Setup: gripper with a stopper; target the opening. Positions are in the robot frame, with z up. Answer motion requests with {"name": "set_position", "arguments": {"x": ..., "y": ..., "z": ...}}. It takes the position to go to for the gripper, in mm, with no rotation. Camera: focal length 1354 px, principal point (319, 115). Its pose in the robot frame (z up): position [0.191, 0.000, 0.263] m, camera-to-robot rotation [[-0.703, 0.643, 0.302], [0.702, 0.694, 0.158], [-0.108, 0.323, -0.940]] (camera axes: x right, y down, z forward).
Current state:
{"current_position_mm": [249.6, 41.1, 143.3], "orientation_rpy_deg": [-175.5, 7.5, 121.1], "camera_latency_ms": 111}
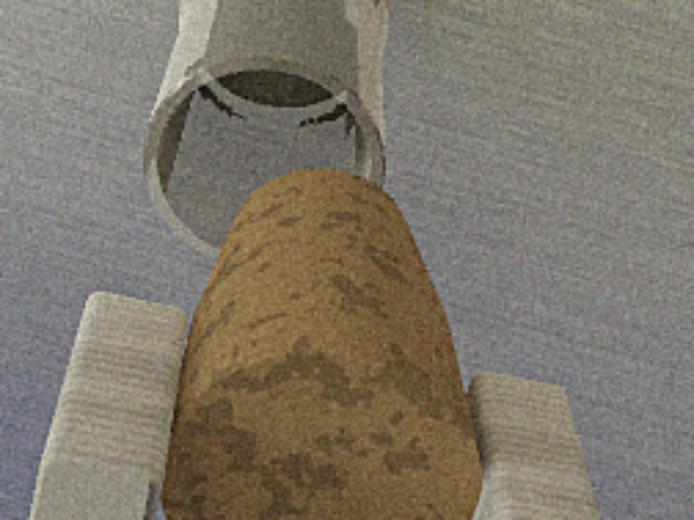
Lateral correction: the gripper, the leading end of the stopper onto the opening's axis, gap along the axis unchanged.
{"name": "set_position", "arguments": {"x": 256.0, "y": 36.0, "z": 143.9}}
